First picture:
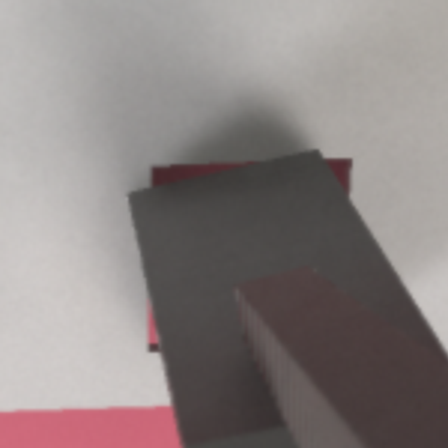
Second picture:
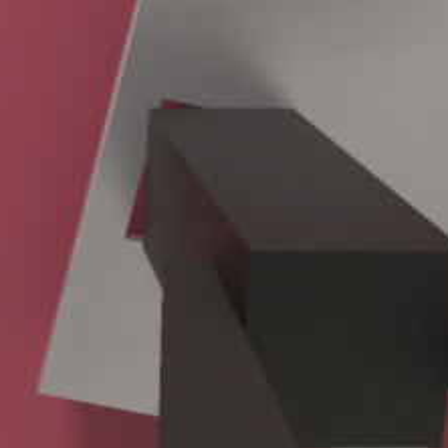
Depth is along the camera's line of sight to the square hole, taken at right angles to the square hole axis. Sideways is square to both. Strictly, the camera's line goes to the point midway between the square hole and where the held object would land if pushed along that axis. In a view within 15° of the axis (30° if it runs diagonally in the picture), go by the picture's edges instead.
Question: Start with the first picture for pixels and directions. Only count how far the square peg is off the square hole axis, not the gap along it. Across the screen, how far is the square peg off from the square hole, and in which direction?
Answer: 1.2 mm to the left
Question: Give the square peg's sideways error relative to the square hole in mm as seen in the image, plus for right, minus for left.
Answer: -1.2 mm
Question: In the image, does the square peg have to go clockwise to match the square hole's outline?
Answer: Yes.
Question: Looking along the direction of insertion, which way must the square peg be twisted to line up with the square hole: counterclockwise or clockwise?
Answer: clockwise
